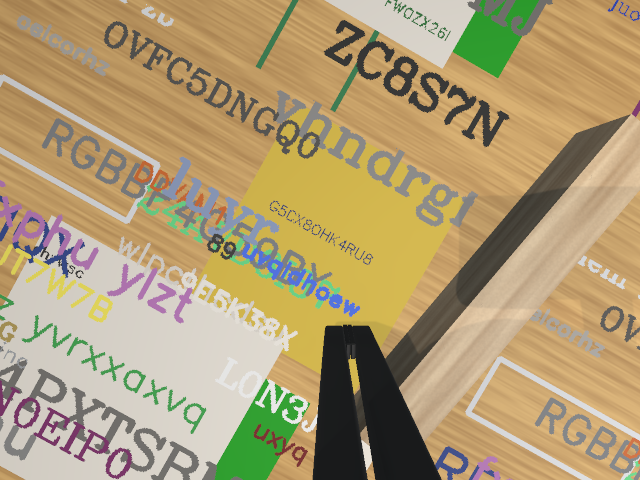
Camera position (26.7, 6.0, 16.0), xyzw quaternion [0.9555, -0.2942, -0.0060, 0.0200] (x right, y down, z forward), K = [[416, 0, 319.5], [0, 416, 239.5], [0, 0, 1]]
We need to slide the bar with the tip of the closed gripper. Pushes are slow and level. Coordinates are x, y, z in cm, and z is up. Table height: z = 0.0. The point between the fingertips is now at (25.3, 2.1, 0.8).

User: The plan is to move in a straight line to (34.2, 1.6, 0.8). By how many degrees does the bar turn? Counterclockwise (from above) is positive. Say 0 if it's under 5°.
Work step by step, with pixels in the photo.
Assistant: The push goes from (347, 331) to (556, 207).
In the photo, it goes mostly right.
The center of mass is at (494, 288). Projected to the push's height, it's at (487, 285).
The push's line passes above the center of mass.
Pushing right, above the center of mass, turns it clockwise.
Answer: -6

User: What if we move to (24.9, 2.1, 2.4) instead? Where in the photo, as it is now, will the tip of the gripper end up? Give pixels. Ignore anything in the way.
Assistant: (339, 352)
